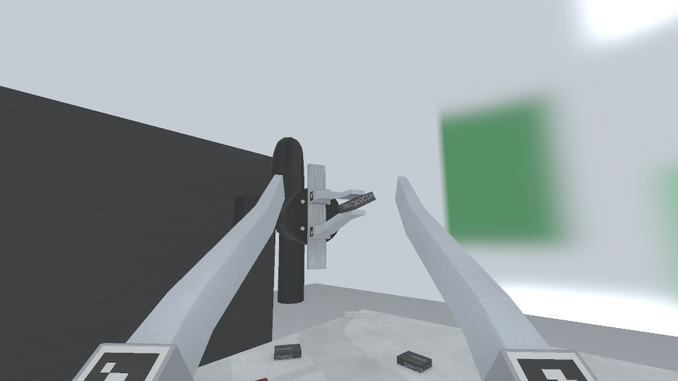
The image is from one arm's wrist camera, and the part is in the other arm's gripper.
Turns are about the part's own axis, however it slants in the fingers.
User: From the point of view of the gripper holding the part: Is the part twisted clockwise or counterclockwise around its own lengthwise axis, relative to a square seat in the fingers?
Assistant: Clockwise

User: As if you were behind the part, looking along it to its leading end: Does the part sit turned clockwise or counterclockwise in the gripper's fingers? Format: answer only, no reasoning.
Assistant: Clockwise

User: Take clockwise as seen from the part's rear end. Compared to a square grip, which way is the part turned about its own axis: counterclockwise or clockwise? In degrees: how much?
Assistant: 25° clockwise

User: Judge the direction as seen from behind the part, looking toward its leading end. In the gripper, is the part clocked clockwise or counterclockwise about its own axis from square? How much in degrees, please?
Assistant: 25° clockwise
